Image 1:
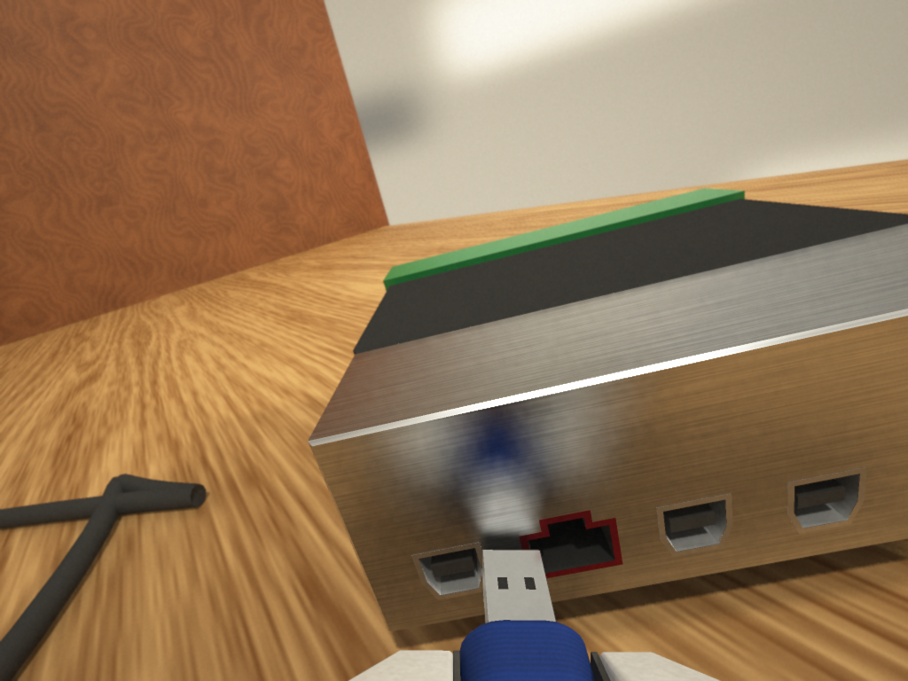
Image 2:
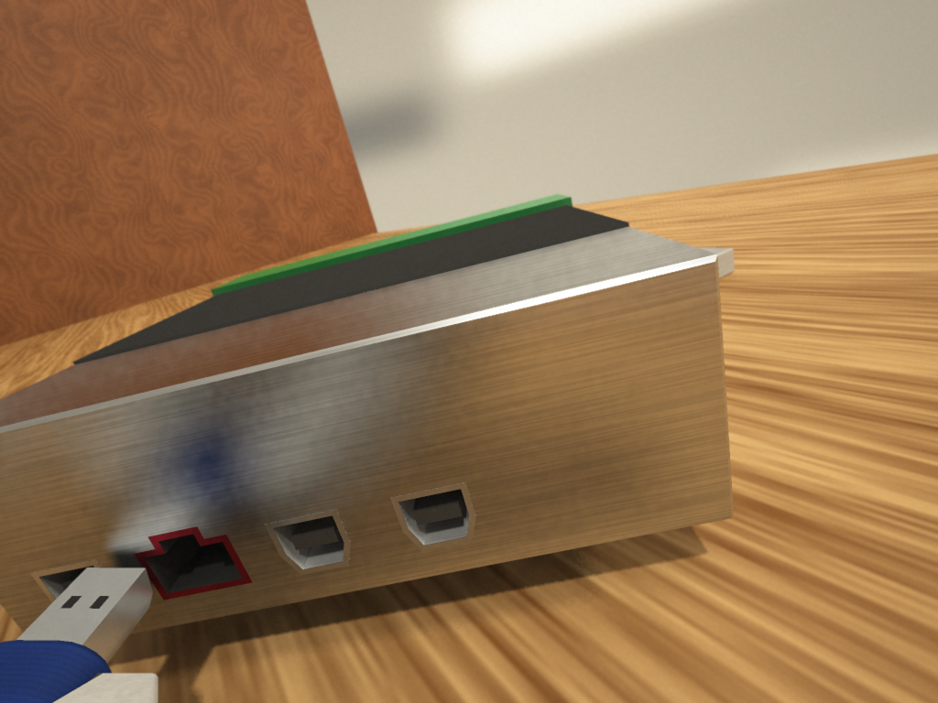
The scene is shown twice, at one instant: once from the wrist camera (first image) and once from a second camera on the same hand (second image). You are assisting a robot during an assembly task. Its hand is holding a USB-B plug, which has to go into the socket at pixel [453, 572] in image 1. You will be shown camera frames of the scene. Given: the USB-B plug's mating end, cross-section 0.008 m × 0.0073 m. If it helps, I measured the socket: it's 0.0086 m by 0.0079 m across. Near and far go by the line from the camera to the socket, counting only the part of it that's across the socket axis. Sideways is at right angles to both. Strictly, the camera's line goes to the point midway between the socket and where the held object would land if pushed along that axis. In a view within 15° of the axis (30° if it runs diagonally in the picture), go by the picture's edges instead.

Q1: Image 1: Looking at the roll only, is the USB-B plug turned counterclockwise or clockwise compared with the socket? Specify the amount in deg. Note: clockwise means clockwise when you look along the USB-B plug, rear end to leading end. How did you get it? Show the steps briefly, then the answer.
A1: Across its leading end, its midline runs from (481, 568) to (537, 568)
Matched to the socket, that would run from (482, 573) to (537, 563)
So it's rolled about 15° clockwise
Answer: Clockwise, 15°

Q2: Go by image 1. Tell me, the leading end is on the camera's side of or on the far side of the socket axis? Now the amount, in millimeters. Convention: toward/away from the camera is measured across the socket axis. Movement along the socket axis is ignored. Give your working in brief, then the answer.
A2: Image 1: leading end at (509, 568), socket at (453, 572)
Image 2: leading end at (124, 586), socket at (80, 591)
Let g be the gap along the axis, d the offset away from image 1's camera, and s the offset to the right in image 1
s ≈ 8.3 mm
In image 1 it looks -0.6 mm out along the axis: 0.74 g + 0.67 d - 0.05 s = -0.6
In image 2 it looks 3.9 mm across the axis (right is positive): 0.76 d + 0.65 s = 3.9
Solving: g = 1.5 mm, d = -2.0 mm
Answer: Camera's side, 2.0 mm

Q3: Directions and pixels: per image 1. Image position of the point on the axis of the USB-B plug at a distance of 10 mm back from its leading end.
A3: (519, 635)

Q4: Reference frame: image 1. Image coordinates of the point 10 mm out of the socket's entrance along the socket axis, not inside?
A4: (453, 637)

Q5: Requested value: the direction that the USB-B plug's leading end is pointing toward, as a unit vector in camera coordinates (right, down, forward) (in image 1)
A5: [0.00, -0.35, 0.94]

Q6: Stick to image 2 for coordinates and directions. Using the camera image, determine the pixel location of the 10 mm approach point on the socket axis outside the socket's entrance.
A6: (18, 658)

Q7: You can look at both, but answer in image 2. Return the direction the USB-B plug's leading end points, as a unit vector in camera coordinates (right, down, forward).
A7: [0.00, -0.35, 0.94]

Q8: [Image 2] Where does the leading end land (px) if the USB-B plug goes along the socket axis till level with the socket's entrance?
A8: (132, 577)

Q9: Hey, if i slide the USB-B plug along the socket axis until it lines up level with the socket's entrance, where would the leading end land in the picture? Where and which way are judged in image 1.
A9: (508, 559)
